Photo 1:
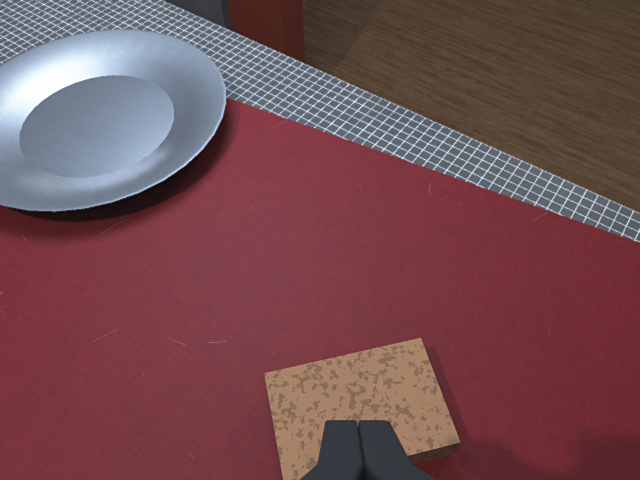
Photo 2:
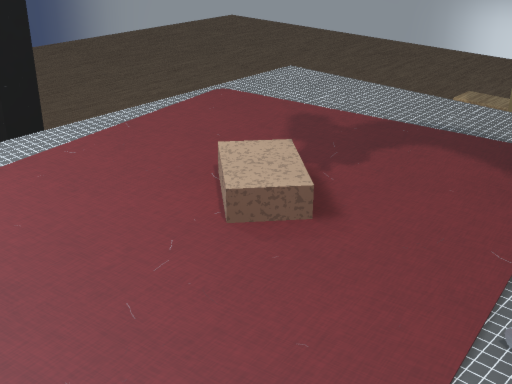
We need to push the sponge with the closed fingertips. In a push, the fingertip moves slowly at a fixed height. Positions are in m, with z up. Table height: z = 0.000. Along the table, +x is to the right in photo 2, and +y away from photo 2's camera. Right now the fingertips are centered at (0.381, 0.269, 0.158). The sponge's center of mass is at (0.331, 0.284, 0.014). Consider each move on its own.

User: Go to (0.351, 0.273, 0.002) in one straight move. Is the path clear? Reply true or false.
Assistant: false

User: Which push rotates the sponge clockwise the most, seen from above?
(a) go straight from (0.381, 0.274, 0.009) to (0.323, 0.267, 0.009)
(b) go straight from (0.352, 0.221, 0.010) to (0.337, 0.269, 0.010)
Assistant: (a)

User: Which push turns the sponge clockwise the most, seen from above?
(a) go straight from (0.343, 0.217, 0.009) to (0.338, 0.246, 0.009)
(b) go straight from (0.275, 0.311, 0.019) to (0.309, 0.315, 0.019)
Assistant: (b)

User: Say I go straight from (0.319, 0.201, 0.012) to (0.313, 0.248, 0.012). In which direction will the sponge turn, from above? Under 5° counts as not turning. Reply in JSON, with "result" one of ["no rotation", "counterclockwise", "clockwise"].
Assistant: {"result": "clockwise"}

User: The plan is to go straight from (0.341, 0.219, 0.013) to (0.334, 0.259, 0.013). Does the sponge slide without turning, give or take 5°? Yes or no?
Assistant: Yes

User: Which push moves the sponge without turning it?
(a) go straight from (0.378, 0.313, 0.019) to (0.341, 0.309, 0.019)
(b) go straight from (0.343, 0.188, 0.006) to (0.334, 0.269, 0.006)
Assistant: (b)
